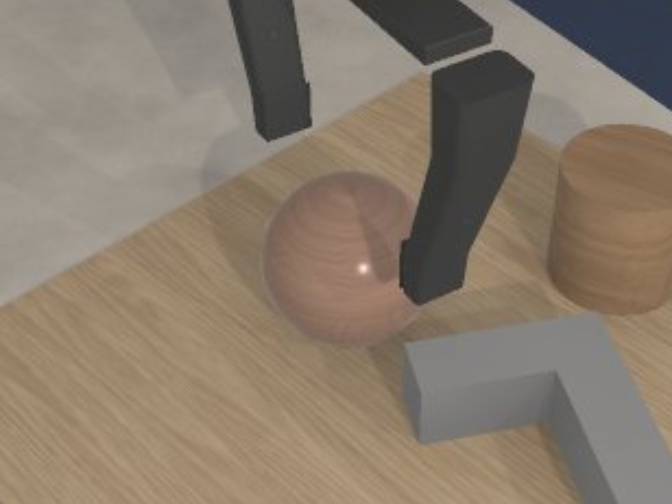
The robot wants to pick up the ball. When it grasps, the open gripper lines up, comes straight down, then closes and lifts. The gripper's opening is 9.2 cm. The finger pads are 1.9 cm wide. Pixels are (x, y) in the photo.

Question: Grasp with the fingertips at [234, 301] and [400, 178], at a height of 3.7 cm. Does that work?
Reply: Yes
